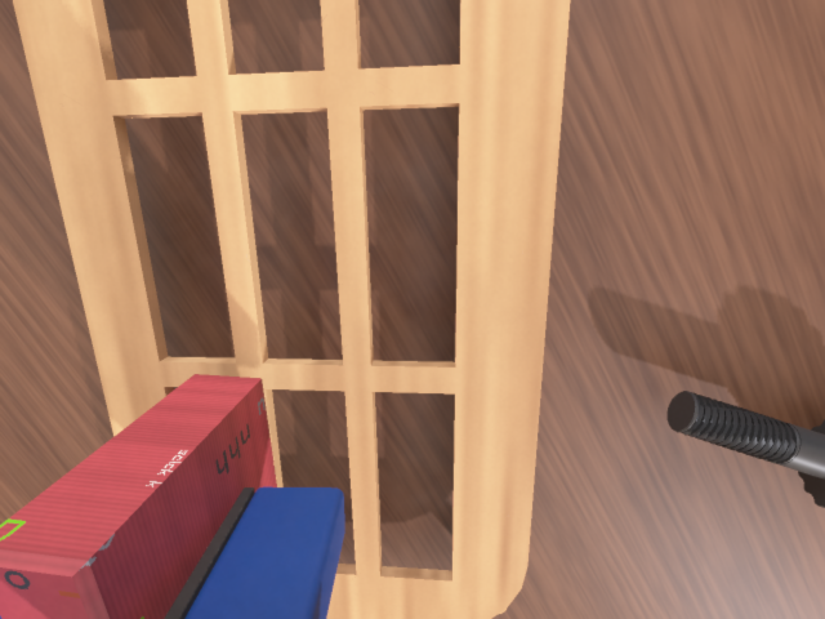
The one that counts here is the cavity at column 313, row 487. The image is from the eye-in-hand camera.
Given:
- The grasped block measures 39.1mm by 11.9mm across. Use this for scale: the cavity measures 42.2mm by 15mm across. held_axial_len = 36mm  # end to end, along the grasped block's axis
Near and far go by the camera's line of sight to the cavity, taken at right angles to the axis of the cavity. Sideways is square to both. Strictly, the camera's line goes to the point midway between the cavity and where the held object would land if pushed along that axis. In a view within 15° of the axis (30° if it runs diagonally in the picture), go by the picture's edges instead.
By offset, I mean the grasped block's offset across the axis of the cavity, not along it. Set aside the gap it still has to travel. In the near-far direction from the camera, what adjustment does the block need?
Move it farther from the camera.
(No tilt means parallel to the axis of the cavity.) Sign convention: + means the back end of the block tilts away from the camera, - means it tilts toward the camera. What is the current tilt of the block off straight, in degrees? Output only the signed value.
+5
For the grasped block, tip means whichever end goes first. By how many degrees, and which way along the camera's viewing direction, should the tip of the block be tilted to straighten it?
5° away from the camera
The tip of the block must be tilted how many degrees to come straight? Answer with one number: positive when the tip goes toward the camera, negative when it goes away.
-5°
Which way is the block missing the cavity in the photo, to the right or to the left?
It's missing it to the left.
